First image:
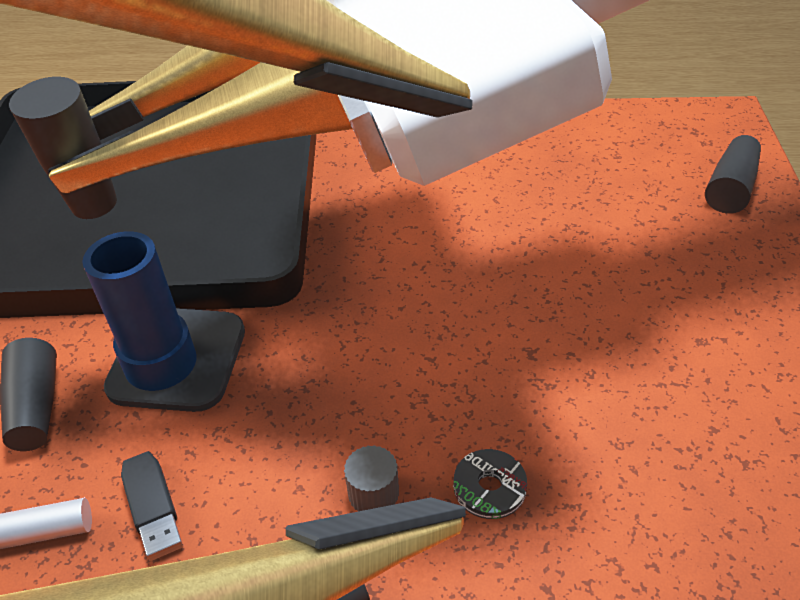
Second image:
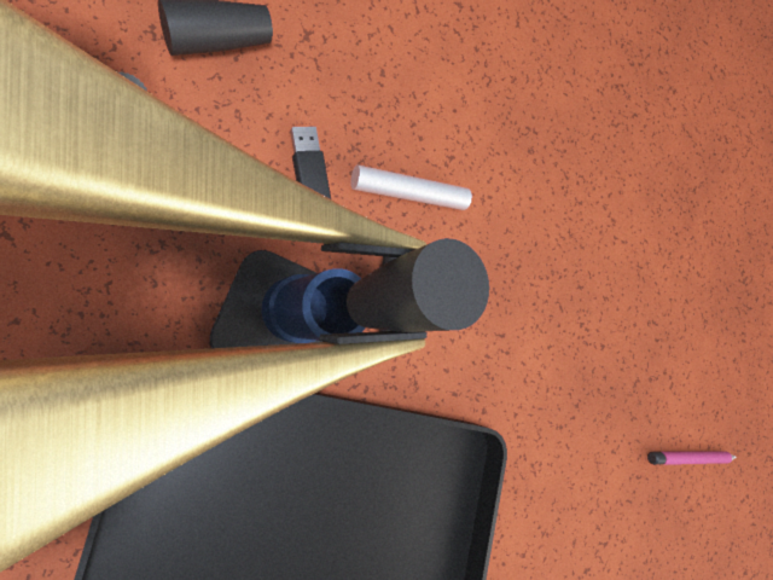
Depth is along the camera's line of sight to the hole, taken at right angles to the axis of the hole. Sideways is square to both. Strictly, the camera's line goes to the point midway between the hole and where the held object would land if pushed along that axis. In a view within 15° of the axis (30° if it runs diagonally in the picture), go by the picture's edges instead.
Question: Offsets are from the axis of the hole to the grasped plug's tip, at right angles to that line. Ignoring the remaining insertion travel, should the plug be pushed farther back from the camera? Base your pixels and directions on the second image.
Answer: No.
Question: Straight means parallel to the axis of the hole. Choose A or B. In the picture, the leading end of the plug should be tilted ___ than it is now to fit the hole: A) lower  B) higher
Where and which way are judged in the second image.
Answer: B
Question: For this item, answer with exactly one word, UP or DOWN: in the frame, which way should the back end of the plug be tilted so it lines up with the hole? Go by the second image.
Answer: DOWN
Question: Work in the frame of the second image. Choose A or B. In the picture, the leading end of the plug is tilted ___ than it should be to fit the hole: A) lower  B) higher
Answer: A
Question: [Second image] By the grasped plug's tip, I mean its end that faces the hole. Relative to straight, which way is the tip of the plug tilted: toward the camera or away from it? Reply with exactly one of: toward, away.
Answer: toward
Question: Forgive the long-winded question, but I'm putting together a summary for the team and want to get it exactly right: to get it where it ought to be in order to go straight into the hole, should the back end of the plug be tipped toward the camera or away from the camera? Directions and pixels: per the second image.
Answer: Toward
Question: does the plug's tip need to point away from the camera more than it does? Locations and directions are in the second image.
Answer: yes
